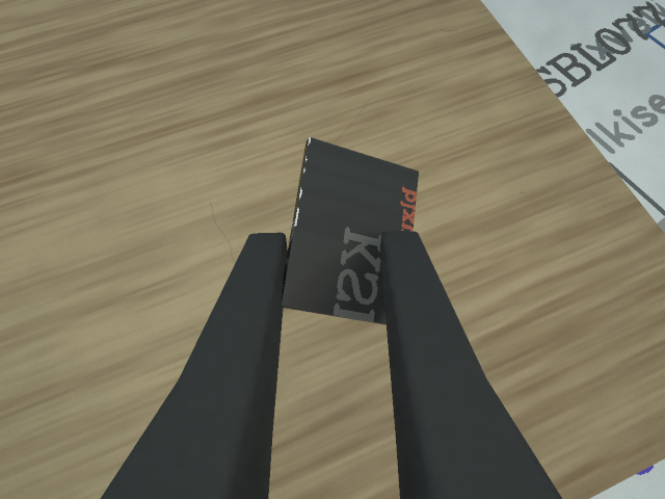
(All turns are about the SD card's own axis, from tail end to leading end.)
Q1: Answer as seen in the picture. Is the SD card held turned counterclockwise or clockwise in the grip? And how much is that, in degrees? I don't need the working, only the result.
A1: 23° clockwise

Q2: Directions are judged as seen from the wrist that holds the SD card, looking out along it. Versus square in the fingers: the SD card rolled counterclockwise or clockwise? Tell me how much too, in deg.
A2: 23° clockwise

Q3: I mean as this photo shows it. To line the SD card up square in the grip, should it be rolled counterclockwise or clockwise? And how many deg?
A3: 23° counterclockwise
